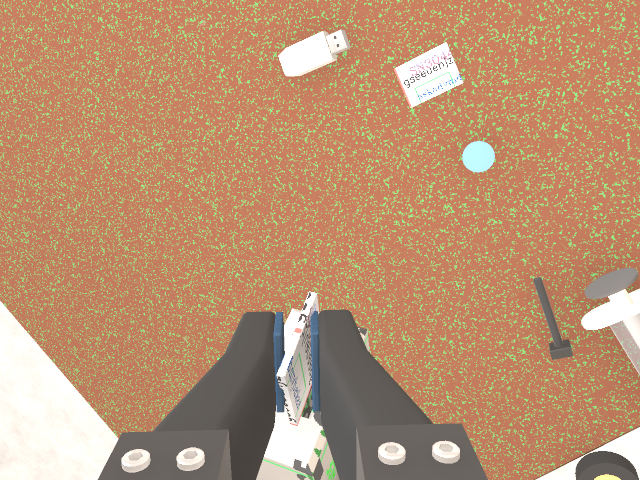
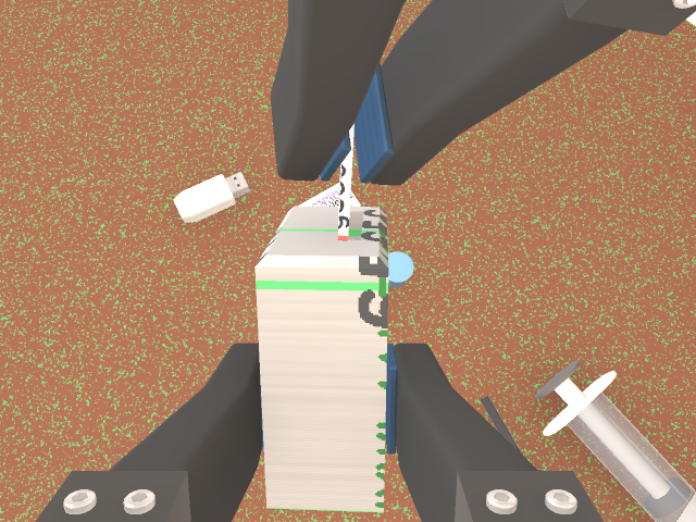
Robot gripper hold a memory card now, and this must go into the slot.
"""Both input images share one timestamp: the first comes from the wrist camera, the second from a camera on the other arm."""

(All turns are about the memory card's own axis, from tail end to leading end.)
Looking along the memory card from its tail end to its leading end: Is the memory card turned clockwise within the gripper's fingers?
Yes
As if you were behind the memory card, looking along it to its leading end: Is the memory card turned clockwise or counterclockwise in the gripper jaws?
Clockwise
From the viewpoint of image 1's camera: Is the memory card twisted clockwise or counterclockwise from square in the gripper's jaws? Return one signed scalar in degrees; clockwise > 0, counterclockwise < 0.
19.8
